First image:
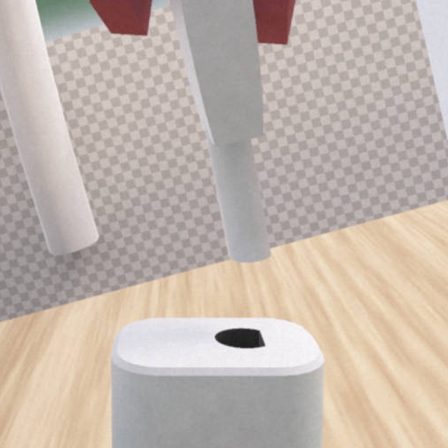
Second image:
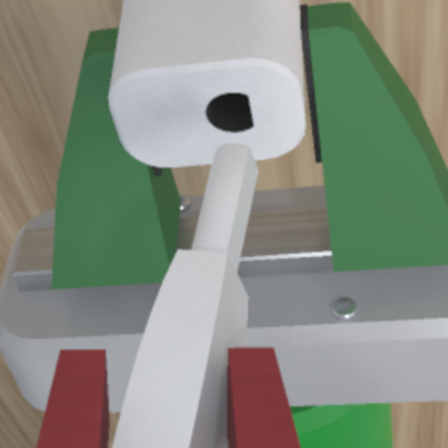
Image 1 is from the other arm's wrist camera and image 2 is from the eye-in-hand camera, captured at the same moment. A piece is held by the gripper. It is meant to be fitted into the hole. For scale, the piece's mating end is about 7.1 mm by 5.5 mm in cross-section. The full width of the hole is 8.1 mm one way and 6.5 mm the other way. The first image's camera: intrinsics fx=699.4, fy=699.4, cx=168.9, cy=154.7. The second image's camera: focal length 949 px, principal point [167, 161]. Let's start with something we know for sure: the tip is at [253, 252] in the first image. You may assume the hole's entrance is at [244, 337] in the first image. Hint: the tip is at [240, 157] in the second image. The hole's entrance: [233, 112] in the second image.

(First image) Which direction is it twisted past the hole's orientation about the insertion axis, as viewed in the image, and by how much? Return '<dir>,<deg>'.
counterclockwise,4
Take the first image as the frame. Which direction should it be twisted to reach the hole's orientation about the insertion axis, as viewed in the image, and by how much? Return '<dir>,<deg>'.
clockwise,4
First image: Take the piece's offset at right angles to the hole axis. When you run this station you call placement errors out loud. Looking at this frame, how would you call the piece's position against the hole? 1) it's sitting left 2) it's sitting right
2
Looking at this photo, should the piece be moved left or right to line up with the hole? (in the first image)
It should be moved left.
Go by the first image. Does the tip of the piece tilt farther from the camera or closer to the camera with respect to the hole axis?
farther
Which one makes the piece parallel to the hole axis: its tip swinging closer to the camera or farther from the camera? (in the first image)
closer
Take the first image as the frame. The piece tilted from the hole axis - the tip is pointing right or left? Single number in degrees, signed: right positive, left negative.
10
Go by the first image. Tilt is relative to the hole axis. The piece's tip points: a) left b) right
b
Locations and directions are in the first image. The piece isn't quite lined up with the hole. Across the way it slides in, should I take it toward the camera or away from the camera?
toward
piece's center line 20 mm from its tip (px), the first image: [228, 117]
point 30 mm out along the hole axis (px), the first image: [246, 123]
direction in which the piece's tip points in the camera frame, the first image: [0.19, 0.95, 0.24]
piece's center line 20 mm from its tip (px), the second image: [210, 289]
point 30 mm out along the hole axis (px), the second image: [229, 279]
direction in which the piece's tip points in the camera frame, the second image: [0.22, -0.83, 0.51]
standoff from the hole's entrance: 11.5 mm
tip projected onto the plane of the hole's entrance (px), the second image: [241, 98]
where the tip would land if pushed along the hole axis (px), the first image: [252, 331]
